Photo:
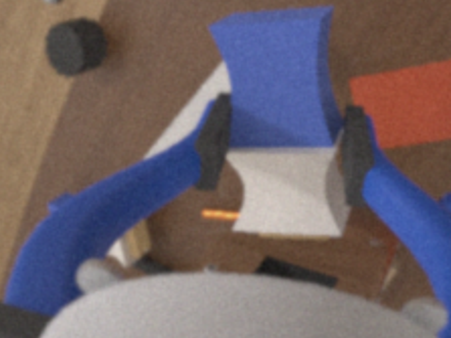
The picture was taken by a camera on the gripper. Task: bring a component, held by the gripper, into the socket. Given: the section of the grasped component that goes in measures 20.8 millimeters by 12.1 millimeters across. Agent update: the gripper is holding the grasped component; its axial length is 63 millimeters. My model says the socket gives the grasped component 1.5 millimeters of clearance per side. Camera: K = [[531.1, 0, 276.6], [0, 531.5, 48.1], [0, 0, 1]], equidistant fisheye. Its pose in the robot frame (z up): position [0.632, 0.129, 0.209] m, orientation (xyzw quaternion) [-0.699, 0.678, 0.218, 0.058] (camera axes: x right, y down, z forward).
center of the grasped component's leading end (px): (298, 227)
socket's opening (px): (293, 280)
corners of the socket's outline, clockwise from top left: (266, 254), (339, 278), (323, 308), (245, 281)
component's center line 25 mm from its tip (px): (289, 151)
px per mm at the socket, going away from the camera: 2.2
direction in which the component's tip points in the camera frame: [0.12, 0.97, 0.21]
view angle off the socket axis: 49.6 degrees
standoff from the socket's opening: 12 mm
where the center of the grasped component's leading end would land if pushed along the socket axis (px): (293, 259)
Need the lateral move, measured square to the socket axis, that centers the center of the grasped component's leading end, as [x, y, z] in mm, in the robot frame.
[-0.5, -3.6, 9.2]
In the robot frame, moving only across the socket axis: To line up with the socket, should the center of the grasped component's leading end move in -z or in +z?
+z
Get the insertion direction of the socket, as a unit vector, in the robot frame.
[-0.99, 0.13, 0.00]
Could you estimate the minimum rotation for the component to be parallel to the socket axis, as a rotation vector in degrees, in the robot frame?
[0, 2, -13]
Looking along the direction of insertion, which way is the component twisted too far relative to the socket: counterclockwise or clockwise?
counterclockwise
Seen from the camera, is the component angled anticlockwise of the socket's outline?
Yes
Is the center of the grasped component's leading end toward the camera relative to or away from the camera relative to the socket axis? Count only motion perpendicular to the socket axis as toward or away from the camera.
away
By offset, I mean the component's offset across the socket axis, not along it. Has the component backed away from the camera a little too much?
Yes
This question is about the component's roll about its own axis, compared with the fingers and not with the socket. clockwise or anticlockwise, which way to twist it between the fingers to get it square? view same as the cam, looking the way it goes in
anticlockwise
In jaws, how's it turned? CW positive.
+11.9°
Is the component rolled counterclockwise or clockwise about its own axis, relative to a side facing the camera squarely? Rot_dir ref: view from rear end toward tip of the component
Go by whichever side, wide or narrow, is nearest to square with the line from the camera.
clockwise
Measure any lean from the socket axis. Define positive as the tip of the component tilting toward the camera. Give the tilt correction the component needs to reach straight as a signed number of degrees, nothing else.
-1.8
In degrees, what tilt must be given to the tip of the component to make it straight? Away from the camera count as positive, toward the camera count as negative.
+1.8°
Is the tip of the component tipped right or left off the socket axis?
right
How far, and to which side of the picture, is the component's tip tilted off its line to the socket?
13.0° to the right
